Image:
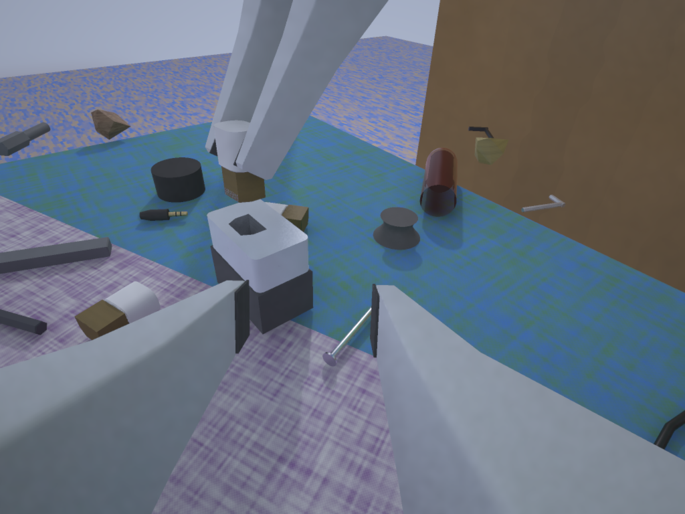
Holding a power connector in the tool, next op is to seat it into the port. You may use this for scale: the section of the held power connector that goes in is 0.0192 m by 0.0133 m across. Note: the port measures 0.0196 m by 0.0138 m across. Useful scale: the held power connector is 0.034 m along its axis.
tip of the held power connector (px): [243, 195]
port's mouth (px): [246, 225]
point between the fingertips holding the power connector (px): [236, 165]
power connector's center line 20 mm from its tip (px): [239, 156]
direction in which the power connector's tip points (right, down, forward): [-0.02, 0.85, 0.53]
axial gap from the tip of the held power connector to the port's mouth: 18.3 mm
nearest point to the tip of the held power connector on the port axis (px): [242, 194]
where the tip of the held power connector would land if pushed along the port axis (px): [247, 225]
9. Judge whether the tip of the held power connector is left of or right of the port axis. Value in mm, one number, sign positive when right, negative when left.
0.8
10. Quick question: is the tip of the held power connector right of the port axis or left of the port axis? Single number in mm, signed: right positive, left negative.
0.8
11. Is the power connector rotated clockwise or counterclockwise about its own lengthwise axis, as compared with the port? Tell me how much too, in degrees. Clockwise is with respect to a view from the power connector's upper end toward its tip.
3.2° counterclockwise
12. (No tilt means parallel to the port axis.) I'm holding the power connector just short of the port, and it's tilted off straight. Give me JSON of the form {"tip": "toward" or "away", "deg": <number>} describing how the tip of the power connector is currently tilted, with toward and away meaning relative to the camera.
{"tip": "toward", "deg": 5.3}
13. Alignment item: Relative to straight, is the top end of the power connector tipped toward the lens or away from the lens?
The top end is tipped 5.3° away from the lens.
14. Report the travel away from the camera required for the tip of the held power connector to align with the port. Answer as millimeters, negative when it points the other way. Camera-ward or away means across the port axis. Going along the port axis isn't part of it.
0.7
